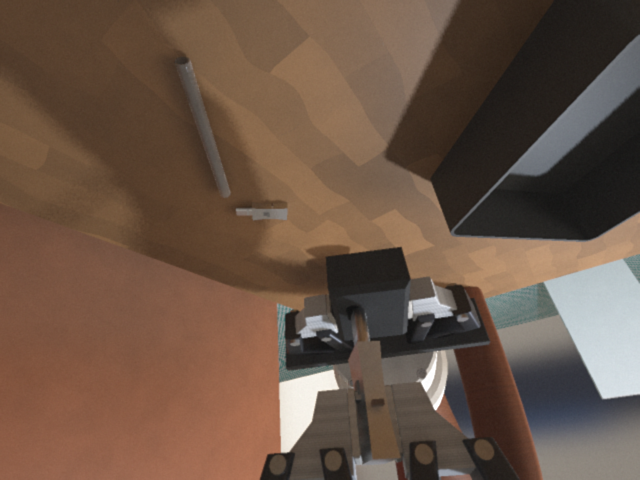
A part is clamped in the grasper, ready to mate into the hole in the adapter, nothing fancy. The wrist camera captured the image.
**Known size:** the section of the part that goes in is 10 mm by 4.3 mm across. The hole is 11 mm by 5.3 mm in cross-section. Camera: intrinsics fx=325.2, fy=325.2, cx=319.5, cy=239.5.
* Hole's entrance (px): (353, 313)
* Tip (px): (357, 313)
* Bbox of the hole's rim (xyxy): [345, 305, 361, 320]
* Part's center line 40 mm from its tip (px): (375, 438)
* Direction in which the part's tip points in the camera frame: [-0.06, -0.78, 0.62]
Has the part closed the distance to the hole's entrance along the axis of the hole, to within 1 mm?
Yes
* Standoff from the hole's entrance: 0.6 mm
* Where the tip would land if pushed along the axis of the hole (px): (357, 312)
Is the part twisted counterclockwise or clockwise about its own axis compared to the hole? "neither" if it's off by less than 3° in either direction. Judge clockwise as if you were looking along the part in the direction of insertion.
Clockwise
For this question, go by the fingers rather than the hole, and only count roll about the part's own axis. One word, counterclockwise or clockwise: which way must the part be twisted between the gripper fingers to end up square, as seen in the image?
counterclockwise
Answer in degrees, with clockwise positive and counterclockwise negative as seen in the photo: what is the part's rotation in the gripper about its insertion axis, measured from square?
+13.9°
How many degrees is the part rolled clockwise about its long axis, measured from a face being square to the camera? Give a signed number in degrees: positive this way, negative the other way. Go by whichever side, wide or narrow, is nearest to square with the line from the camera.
14.0
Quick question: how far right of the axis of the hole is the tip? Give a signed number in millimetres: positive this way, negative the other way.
1.5
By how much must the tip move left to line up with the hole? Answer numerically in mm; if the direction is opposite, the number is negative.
1.5
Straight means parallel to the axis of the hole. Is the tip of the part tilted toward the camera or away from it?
toward
